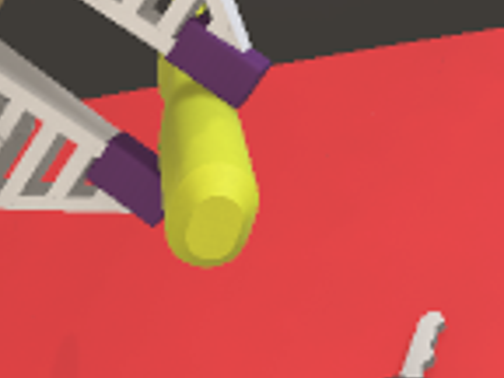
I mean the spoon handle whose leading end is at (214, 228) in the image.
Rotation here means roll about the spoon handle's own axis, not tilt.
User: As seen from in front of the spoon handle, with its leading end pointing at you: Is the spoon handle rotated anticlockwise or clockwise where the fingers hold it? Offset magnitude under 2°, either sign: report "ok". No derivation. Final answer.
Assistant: anticlockwise
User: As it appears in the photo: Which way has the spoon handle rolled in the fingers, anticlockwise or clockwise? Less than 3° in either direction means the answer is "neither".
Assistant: anticlockwise
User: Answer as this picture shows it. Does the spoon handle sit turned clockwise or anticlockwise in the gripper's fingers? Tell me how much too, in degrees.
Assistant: 16° anticlockwise
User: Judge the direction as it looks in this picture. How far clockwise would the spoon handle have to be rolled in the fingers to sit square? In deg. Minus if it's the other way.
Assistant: 16
